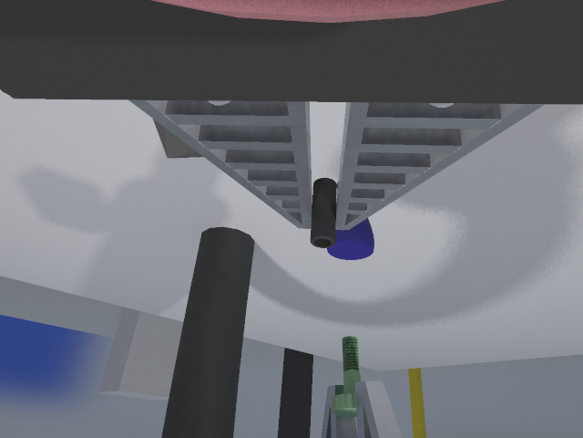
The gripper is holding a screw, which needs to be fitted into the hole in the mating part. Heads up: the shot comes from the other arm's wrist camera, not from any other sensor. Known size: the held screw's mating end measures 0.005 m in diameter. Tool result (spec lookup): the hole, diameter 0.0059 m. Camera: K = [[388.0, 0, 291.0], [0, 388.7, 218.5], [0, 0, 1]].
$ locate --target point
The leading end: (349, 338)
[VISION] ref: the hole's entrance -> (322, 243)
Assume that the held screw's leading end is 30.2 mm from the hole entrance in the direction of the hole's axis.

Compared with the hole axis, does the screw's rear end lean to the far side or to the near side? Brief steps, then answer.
If it were straight, the screw would be seen about 76° from end-on
It's seen about 69° from end-on
Its rear end leans 76 - 69 = 7° to the near side, so its leading end points to the far side
Answer: Near side
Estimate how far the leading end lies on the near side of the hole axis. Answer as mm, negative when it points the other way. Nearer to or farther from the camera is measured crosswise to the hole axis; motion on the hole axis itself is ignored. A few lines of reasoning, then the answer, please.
Leading end at (349, 338), hole at (322, 243)
Gap along the axis ≈ 30.2 mm
Pushed straight in, it lands at (349, 248)
Its miss has a component of 4.6 px to the far side
Scale that way ≈ 1.33 px/mm
Offset = 4.6 / 1.33 = 3.5 mm
Answer: -3.5
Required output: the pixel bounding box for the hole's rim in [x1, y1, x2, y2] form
[314, 238, 331, 246]
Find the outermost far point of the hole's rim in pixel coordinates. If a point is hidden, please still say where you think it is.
(323, 246)
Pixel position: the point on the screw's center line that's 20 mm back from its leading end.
(354, 411)
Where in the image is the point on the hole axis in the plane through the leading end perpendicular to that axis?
(319, 334)
